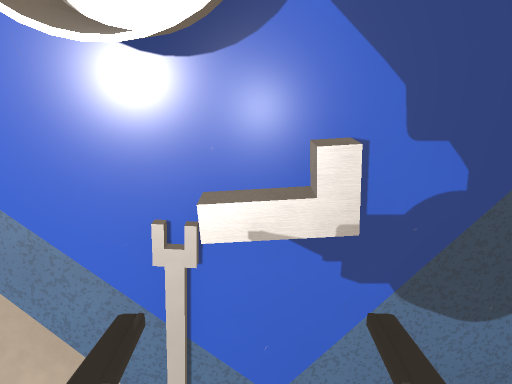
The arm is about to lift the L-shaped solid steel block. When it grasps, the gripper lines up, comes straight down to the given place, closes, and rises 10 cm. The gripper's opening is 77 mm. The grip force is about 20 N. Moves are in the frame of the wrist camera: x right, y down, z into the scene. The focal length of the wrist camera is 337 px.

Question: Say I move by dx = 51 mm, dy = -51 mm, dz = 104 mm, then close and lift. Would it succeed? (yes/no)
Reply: yes
